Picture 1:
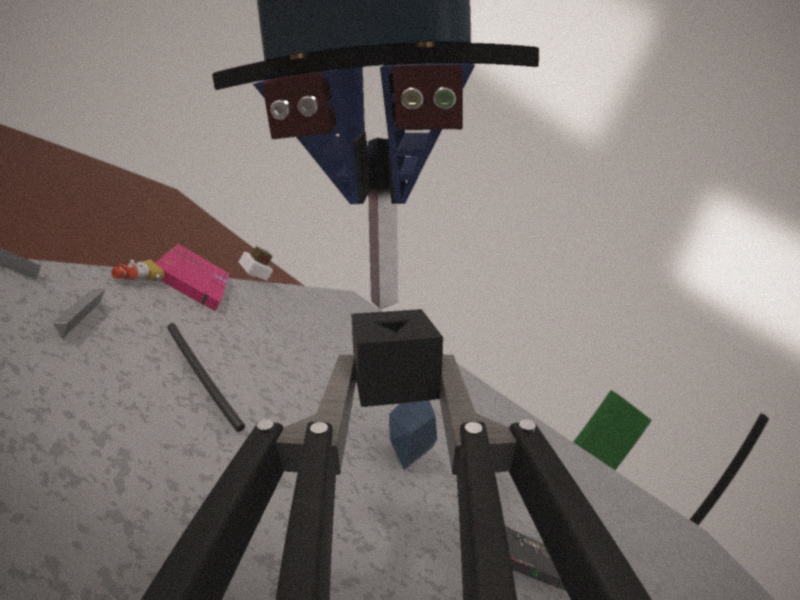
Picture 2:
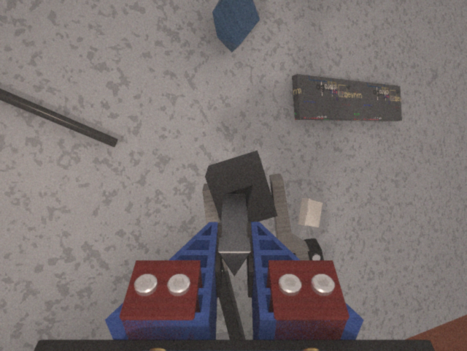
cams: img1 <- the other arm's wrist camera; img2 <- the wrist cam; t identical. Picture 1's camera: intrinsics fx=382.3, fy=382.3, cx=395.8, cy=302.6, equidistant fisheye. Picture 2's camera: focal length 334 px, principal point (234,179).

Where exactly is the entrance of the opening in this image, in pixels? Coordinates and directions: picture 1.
(393,324)
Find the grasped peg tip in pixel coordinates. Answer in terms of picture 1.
(383,305)
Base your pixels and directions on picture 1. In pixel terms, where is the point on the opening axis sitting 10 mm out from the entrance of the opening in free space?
(392,297)
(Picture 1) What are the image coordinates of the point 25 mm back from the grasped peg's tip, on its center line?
(381,234)
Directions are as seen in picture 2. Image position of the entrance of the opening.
(241,196)
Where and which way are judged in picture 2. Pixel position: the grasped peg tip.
(234,199)
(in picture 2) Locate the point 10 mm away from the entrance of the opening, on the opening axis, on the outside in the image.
(242,203)
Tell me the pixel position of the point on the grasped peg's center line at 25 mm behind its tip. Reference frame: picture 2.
(234,219)
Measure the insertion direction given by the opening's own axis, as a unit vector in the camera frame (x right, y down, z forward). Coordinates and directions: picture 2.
[0.00, -0.27, 0.96]
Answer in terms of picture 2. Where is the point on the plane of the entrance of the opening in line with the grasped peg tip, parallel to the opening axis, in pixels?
(234,194)
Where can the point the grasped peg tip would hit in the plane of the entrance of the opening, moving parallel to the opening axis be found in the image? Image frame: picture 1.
(383,323)
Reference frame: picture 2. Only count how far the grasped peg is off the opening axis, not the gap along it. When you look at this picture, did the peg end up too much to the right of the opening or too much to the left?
left
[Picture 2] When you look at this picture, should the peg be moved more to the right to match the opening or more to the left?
right
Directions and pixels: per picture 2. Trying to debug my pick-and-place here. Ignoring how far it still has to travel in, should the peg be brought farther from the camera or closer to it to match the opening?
Farther
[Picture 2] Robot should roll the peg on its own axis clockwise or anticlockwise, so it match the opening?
anticlockwise
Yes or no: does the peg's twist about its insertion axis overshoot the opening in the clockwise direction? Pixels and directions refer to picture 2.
Yes
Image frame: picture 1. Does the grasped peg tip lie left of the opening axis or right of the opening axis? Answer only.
Left
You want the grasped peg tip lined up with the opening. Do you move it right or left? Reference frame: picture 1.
Right
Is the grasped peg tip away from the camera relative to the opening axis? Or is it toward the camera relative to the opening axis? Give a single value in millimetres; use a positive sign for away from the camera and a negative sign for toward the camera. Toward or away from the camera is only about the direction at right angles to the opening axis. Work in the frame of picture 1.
2
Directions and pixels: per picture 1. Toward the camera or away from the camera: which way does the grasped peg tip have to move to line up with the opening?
Toward
